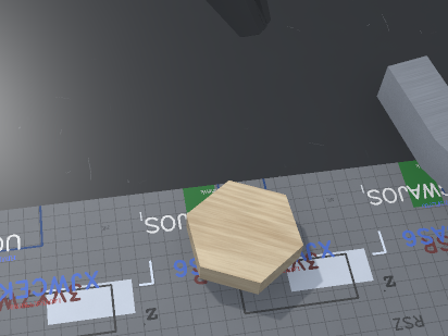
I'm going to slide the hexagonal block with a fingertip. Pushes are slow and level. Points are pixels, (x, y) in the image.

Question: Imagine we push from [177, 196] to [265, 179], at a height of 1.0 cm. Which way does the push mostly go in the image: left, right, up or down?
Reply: right

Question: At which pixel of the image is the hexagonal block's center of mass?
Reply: [243, 236]

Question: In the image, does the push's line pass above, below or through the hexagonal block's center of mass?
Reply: Above it

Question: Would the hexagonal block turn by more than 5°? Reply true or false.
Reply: true
